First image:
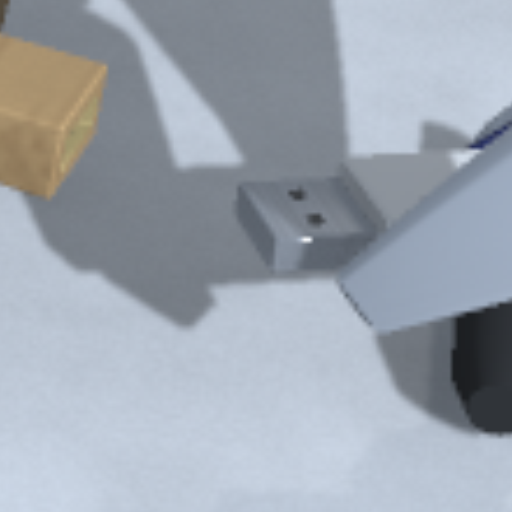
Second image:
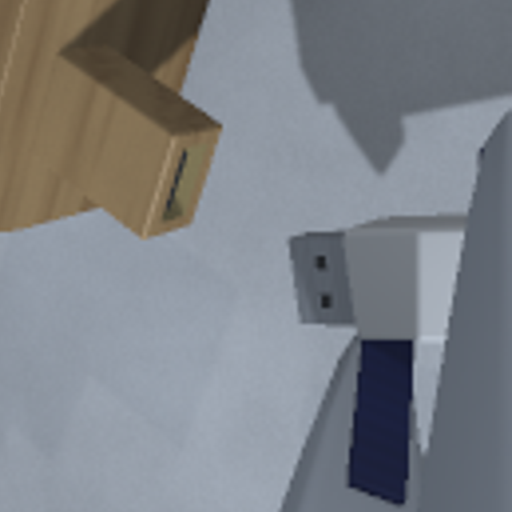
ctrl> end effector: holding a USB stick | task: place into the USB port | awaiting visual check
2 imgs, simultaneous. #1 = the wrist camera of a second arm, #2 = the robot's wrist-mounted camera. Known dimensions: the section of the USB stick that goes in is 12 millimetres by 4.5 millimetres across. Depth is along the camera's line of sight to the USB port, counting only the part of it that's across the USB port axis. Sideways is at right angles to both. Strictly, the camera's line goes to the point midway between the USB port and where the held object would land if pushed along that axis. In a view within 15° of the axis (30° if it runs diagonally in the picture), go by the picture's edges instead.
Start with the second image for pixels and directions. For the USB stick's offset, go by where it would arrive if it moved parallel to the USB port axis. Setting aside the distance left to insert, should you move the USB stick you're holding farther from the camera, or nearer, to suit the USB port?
Nearer
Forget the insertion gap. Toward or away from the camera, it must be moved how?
Toward the camera
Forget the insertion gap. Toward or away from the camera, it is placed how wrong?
Too far away from the camera
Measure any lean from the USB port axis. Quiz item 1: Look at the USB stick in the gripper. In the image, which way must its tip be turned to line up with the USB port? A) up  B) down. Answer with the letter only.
A
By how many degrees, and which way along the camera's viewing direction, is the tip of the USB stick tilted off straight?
23° away from the camera
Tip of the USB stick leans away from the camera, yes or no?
Yes
